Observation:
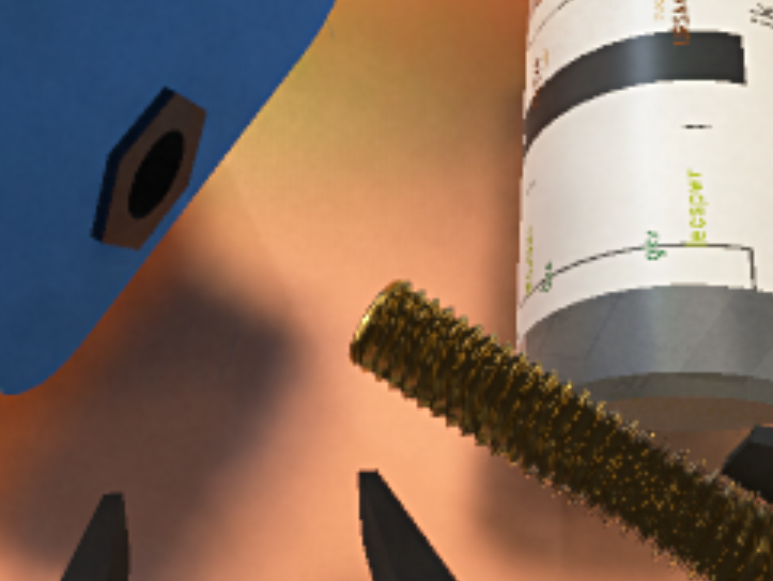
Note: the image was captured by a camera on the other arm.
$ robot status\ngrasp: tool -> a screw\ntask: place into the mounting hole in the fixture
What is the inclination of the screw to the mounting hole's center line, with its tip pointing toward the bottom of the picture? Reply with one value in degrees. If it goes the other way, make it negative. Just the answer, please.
-4
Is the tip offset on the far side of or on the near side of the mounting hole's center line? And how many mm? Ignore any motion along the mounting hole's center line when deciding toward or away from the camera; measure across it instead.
1 mm to the near side
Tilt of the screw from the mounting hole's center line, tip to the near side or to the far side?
Far side
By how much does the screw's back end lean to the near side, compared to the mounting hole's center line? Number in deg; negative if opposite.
6
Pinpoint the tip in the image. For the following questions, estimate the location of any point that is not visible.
[375, 320]
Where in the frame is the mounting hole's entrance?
[156, 174]
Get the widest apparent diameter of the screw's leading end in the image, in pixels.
98
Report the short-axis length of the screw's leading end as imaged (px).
26
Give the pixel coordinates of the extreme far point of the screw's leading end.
[387, 325]
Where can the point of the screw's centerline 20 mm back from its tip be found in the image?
[558, 434]
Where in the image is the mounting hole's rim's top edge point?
[179, 131]
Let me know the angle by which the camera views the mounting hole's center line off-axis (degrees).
68
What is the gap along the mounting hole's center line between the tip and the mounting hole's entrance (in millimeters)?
28
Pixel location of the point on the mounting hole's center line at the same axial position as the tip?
[391, 295]
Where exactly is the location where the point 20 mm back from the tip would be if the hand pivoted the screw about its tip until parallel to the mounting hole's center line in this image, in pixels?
[567, 420]
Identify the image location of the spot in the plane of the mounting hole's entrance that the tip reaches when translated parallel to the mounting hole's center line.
[140, 196]
